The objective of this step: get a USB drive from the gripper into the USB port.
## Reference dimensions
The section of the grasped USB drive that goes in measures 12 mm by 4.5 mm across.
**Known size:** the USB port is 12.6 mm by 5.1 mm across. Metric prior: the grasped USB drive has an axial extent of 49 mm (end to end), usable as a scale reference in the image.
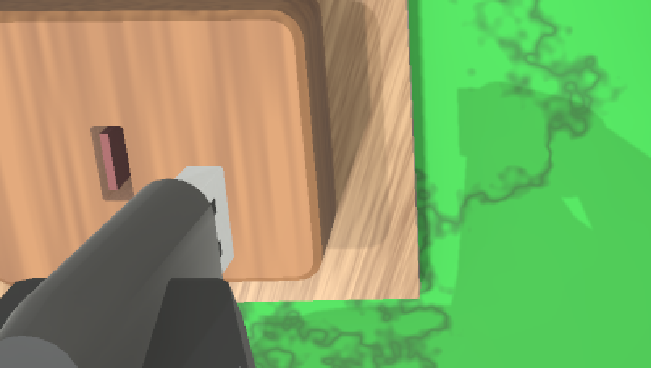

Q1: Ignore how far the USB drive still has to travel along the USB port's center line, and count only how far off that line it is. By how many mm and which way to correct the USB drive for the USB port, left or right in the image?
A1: 26 mm left
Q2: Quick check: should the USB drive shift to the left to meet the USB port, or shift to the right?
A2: It should shift to the left.
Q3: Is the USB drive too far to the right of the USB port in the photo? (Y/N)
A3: Y
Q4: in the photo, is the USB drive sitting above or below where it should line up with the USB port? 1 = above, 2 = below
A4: 1
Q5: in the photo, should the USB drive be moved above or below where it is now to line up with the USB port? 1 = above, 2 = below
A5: 2
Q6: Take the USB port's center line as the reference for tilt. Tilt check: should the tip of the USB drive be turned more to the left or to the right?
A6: left
